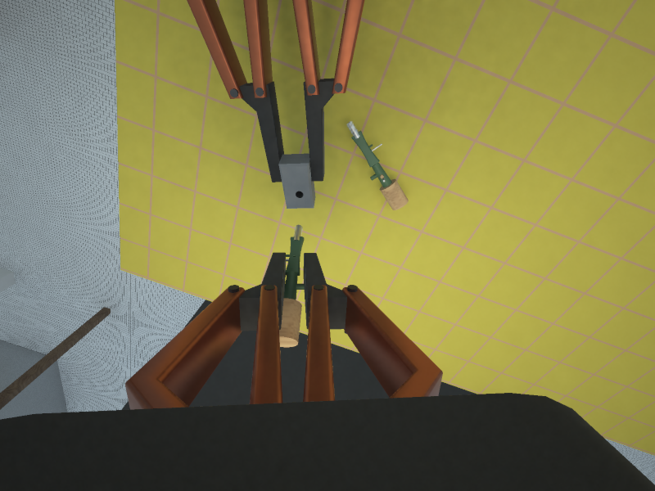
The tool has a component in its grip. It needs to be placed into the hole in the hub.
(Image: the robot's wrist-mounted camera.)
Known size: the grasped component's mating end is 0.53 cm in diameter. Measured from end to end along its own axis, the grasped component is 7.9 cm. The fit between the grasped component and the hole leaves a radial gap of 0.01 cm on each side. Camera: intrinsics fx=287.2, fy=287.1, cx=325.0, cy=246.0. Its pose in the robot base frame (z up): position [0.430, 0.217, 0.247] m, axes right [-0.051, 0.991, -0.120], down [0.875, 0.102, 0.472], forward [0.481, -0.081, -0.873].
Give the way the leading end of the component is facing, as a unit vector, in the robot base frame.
[-0.39, -0.09, -0.91]
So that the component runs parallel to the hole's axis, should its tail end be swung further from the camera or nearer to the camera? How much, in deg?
nearer, 9°
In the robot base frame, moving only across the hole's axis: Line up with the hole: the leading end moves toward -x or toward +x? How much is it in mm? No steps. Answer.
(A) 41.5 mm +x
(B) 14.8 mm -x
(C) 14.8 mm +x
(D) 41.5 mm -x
B
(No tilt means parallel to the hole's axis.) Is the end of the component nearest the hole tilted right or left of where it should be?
left
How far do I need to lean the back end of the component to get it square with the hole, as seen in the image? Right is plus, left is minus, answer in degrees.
-3°
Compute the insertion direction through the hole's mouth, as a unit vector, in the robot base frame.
[-0.23, -0.07, -0.97]
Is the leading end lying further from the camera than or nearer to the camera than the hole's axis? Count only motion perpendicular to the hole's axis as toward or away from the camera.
further
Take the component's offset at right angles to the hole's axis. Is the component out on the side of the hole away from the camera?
Yes
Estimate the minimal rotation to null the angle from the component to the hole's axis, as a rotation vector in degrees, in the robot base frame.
[1, -10, 0]
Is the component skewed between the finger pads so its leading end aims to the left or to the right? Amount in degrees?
right, 6°
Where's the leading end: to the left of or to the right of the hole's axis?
right
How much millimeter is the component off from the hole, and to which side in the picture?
4.4 mm to the right
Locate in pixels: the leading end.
[298, 227]
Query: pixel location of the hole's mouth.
[299, 194]
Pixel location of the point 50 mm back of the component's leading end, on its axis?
[290, 291]
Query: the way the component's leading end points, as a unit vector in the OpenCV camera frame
[0.04, -0.79, 0.62]
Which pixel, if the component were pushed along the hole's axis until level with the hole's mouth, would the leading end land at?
[301, 212]
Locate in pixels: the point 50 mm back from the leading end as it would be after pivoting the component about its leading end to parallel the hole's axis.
[287, 283]
